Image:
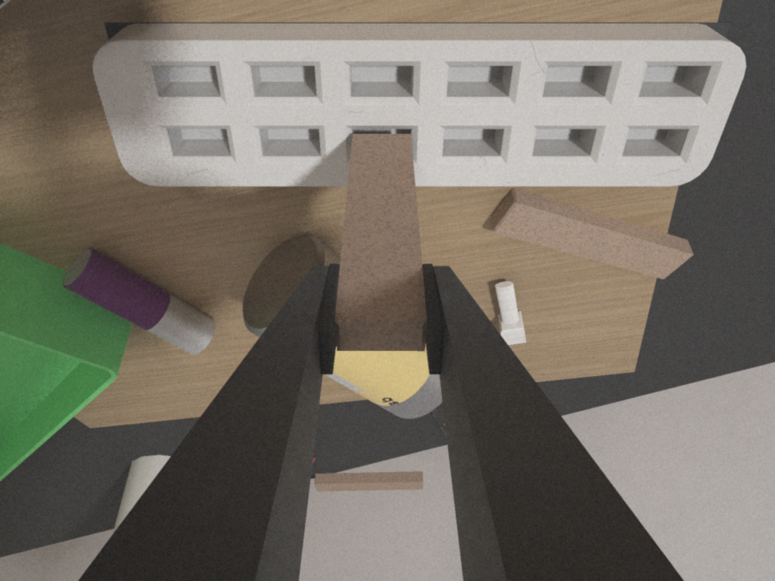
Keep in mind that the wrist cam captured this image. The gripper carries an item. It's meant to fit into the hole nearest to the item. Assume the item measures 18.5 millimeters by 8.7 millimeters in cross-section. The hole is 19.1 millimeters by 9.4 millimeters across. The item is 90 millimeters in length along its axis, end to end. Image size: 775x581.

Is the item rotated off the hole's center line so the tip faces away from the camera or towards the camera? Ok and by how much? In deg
0°
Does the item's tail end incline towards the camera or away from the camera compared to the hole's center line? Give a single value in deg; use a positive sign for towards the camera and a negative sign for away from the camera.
0
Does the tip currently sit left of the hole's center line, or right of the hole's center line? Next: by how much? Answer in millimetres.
0.0 mm
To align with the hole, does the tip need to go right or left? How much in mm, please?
0.0 mm
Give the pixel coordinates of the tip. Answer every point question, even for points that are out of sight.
(381, 145)
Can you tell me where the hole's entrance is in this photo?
(381, 145)
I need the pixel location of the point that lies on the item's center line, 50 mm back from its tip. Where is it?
(381, 231)
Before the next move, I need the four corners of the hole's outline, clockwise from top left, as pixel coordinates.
(351, 131), (411, 131), (410, 158), (352, 158)
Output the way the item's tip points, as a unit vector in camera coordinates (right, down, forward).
[0.00, -0.63, 0.77]
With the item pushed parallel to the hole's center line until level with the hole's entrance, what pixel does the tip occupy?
(381, 145)
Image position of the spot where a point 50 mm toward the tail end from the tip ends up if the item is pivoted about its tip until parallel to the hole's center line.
(381, 231)
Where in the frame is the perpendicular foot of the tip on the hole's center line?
(381, 145)
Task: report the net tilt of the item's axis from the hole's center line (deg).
0°
